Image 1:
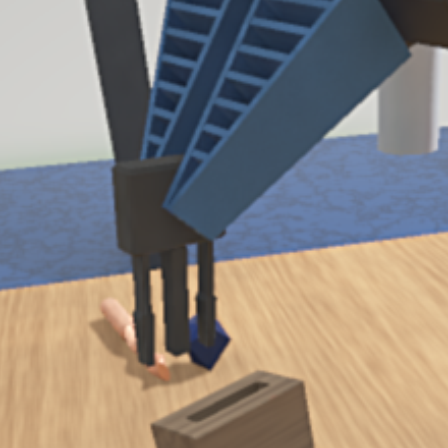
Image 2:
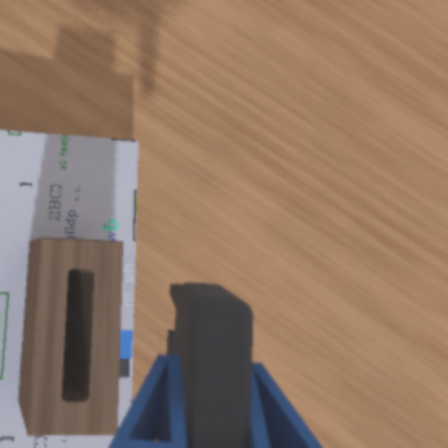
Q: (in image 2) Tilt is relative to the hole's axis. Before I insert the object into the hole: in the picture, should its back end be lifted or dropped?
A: Lifted
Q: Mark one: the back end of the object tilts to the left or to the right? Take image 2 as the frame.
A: left
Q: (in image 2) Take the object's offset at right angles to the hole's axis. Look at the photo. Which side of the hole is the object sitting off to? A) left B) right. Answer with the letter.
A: B
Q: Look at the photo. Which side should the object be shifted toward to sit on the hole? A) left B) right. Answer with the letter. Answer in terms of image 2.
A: A
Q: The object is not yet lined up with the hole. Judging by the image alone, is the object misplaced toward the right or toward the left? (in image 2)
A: Toward the right
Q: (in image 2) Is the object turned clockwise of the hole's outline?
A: Yes.
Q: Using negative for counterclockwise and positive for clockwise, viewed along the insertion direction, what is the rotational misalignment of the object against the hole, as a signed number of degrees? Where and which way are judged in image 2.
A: +1.7°
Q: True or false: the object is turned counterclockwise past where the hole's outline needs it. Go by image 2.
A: False
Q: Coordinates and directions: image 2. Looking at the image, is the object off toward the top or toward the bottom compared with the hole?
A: It's off toward the bottom of the image.
